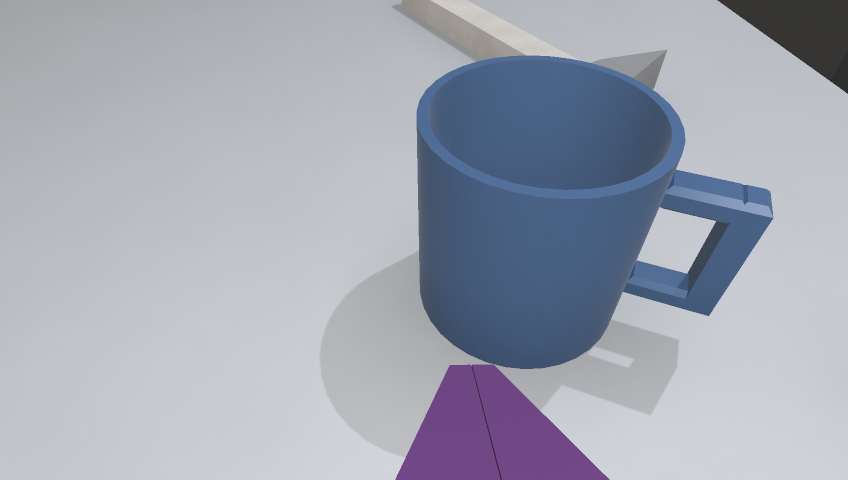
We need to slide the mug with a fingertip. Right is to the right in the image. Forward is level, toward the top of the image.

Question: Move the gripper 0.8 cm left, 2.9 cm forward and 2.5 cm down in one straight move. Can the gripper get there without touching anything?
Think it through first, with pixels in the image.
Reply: Path of the gripper's tip: [470, 396] to [432, 345]
Height above the table: 5.8 cm to 3.4 cm
Nothing is in the way.
Answer: Yes
